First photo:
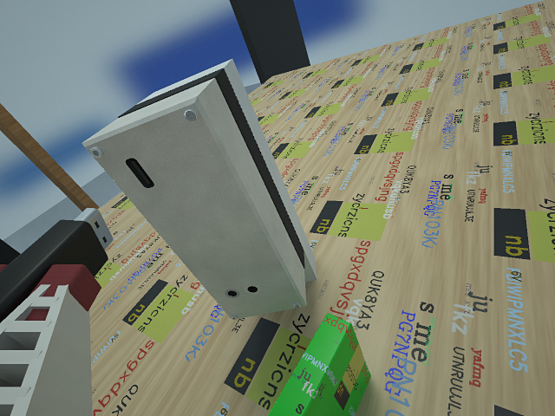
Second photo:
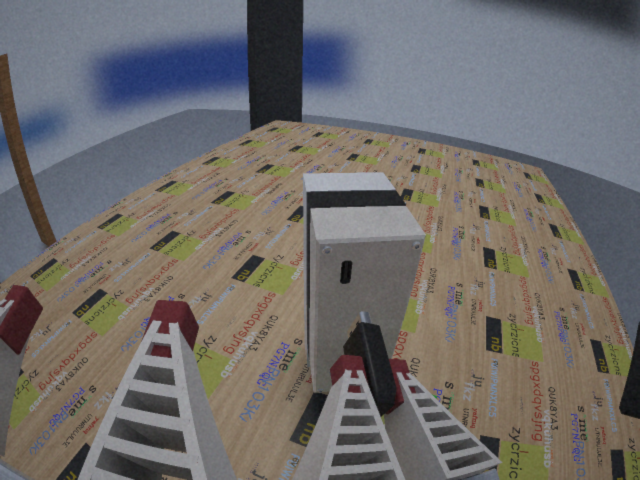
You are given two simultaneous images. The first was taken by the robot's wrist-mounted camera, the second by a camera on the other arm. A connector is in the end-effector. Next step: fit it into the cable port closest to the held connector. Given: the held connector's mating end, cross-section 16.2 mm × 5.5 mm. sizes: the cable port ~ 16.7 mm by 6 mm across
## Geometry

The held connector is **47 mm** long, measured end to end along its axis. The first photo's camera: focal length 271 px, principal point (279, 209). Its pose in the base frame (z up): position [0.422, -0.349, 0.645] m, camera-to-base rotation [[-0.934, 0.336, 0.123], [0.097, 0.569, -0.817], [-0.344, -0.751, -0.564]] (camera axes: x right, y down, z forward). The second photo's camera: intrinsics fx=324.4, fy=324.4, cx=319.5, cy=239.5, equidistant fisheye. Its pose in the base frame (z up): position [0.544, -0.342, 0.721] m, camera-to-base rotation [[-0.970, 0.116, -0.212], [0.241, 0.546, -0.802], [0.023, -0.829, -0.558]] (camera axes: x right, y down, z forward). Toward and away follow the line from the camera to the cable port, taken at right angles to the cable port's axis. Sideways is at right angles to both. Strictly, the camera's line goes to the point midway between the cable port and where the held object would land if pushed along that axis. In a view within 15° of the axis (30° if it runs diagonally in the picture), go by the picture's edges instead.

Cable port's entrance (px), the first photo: (140, 173)
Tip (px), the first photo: (100, 225)
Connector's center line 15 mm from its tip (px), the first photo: (72, 254)
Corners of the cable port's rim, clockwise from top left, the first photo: (123, 160), (134, 156), (155, 185), (145, 189)
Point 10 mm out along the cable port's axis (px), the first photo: (130, 184)
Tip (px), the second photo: (358, 323)
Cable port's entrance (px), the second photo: (346, 272)
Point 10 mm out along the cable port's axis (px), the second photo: (349, 284)
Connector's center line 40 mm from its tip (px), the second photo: (373, 395)
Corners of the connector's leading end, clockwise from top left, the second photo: (360, 310), (371, 312), (355, 334), (345, 333)
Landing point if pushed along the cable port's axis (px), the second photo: (345, 274)
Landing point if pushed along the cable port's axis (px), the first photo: (141, 176)
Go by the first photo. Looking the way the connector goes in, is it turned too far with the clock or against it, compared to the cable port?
With it
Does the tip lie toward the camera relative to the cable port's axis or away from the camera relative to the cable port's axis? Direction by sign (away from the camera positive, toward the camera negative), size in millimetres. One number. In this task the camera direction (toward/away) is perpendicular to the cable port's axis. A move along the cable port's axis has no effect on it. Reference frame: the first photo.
+1
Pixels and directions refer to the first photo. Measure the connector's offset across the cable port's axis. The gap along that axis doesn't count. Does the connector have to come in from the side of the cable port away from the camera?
Yes
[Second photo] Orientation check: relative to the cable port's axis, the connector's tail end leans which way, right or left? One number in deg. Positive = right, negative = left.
-2
